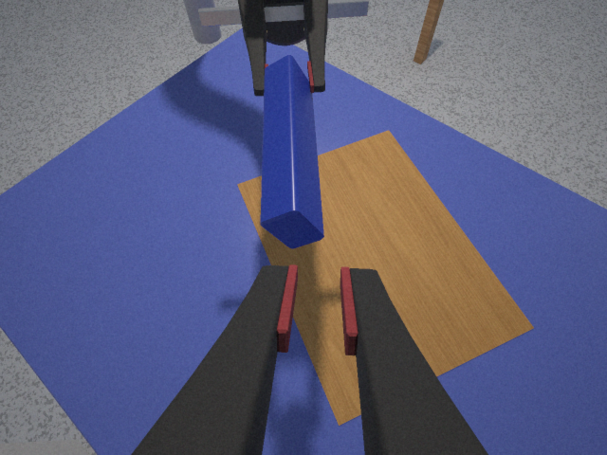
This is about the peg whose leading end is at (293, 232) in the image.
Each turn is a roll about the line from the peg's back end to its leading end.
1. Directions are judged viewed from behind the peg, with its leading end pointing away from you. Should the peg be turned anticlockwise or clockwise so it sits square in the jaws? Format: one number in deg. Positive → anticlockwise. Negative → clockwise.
+28

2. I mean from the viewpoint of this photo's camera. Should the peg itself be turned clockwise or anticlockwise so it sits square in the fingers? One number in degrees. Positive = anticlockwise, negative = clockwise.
-28
